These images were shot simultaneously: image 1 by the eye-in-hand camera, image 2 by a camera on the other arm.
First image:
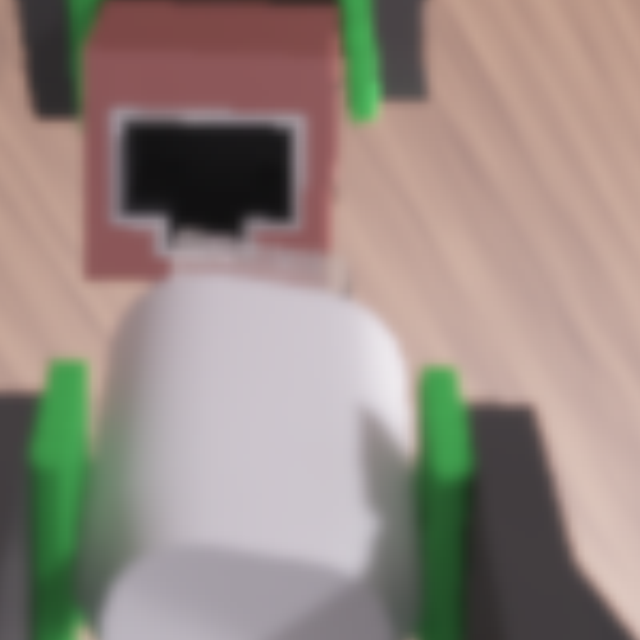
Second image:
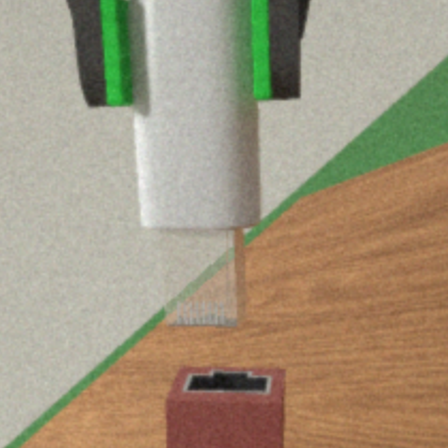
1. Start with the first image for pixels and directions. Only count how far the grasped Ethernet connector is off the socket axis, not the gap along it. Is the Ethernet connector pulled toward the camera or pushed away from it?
pushed
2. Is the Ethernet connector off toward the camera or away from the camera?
away from the camera
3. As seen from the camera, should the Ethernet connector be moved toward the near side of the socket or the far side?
near
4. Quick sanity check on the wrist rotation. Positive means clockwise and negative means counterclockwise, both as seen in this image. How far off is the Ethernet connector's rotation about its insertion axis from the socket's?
8.9°
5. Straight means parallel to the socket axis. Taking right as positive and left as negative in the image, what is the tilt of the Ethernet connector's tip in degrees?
-2.7°
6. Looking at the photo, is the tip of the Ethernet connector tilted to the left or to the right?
To the left.
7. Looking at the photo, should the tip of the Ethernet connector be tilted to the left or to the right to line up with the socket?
To the right.
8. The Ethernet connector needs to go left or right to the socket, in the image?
Left
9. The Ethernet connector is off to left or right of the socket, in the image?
Right
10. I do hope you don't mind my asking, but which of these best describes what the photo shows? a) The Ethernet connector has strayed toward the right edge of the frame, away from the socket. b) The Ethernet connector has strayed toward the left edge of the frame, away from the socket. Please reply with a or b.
a
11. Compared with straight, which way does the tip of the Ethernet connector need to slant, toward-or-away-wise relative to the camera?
Away from the camera
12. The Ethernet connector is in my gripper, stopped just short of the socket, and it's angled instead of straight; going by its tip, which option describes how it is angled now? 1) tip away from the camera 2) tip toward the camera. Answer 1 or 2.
2
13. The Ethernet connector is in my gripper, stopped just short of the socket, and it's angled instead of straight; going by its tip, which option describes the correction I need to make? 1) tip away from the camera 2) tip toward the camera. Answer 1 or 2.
1
